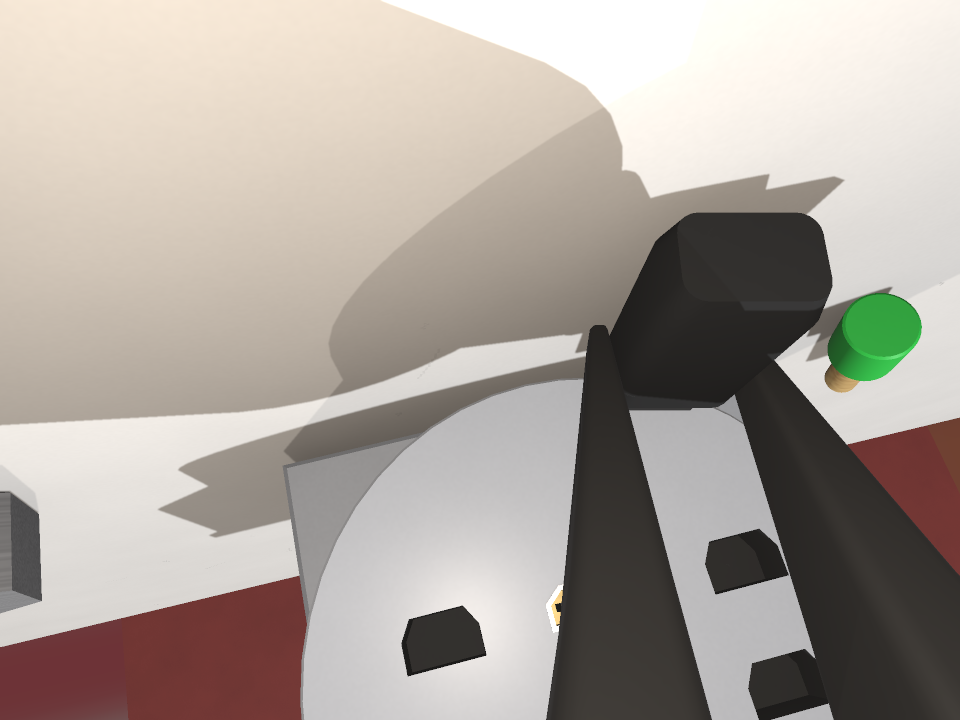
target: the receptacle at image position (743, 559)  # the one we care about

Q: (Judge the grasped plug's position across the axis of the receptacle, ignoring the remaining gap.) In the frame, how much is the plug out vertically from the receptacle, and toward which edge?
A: 28.5 mm, toward the top edge
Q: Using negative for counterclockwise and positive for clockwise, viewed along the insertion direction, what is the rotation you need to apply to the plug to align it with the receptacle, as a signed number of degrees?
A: -13.8°
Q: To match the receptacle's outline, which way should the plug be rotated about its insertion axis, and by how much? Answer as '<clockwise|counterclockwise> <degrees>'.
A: counterclockwise 13.8
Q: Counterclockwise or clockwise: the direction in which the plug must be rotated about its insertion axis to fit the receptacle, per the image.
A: counterclockwise
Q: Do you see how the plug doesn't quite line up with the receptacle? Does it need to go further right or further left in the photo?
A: It needs to go further right.
